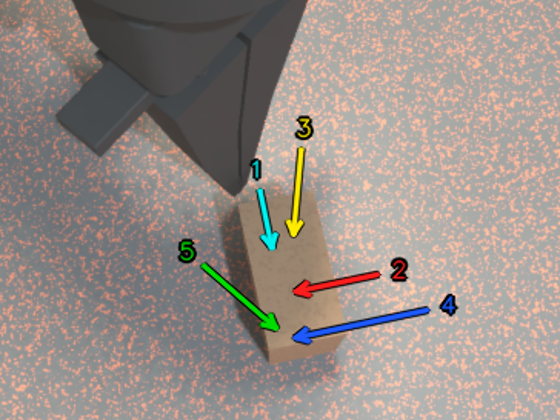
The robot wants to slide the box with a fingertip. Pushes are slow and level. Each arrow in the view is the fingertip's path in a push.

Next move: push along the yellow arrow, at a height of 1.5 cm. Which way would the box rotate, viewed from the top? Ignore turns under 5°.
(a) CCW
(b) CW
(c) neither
c
